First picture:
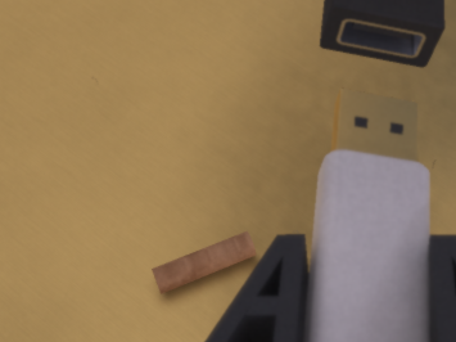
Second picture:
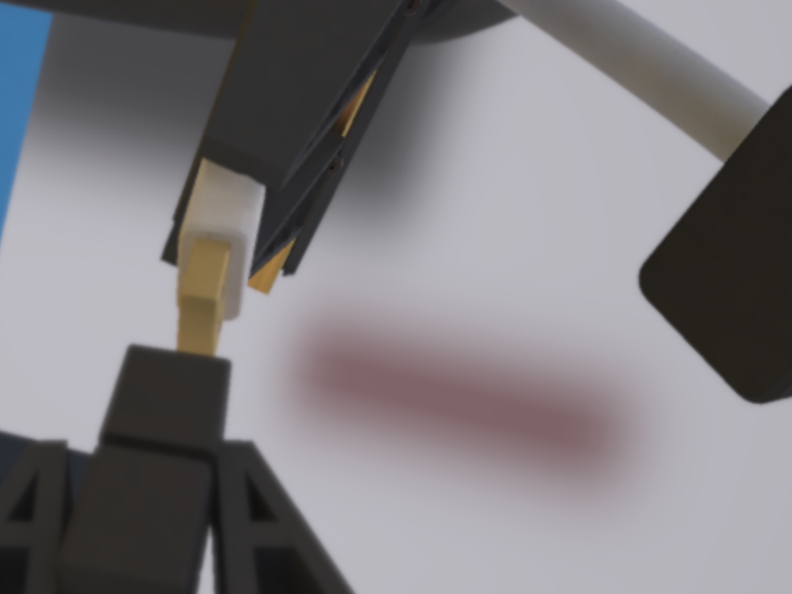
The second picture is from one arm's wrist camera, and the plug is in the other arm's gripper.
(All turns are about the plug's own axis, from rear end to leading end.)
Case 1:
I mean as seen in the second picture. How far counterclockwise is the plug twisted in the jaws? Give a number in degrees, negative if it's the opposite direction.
14

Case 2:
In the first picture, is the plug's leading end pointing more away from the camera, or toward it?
away
